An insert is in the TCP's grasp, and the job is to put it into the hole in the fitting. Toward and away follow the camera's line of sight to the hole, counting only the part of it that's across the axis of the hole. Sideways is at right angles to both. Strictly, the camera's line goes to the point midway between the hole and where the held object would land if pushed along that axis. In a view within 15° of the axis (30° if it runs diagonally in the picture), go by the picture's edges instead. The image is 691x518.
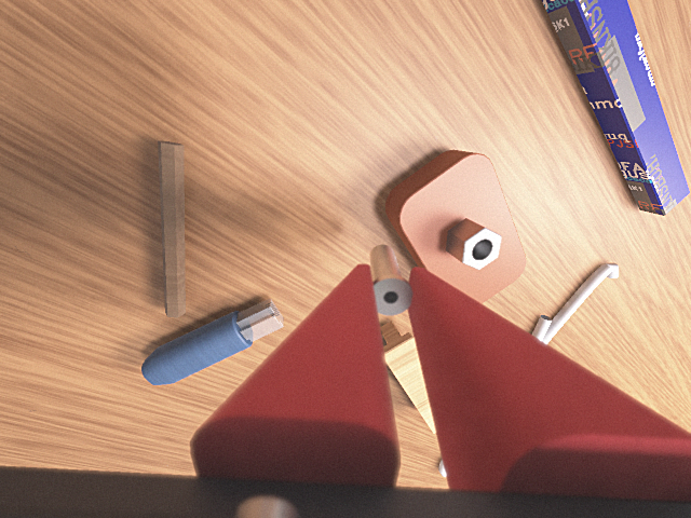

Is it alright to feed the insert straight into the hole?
No. Swing the insert's tail end 9° up in the image and 11° farther from the camera, pivoting on its leading end. Move the insert 23.5 mm up in the image and 31.9 mm farther from the camera. Then guide it straight in.

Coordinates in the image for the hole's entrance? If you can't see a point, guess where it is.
[482, 249]

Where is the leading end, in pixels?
[382, 256]

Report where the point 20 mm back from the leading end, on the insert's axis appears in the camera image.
[388, 287]

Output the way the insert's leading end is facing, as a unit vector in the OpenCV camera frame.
[0.01, -0.41, 0.91]

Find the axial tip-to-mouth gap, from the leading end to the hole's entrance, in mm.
1.2 mm

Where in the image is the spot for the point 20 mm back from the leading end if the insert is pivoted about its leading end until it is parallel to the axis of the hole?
[406, 286]

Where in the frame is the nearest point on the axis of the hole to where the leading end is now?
[484, 251]

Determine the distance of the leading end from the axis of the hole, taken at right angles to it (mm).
39.6 mm
